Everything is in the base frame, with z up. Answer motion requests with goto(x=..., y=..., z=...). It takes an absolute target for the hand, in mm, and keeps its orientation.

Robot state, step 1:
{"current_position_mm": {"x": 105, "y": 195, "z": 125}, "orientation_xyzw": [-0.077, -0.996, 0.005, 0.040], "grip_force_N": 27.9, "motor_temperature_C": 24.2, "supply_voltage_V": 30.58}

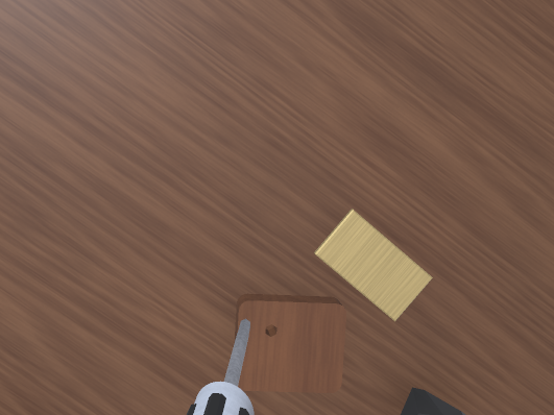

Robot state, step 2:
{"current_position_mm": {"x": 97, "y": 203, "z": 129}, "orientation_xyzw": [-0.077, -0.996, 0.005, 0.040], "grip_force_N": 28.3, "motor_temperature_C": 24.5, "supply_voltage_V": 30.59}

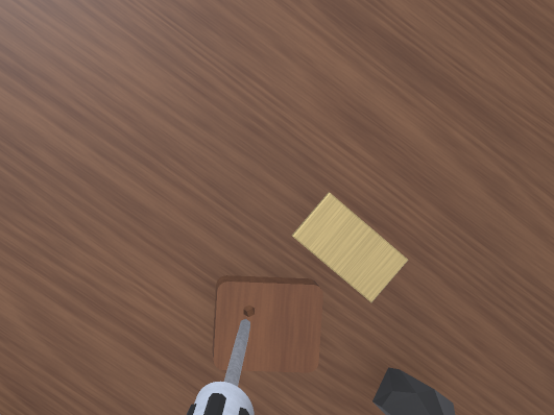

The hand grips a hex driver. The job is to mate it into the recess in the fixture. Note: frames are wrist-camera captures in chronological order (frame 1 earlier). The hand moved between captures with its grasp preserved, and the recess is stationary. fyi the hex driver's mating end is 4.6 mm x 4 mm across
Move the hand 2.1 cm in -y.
goto(x=97, y=182, z=129)
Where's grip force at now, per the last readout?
28.3 N
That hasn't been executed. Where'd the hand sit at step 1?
{"x": 105, "y": 195, "z": 125}
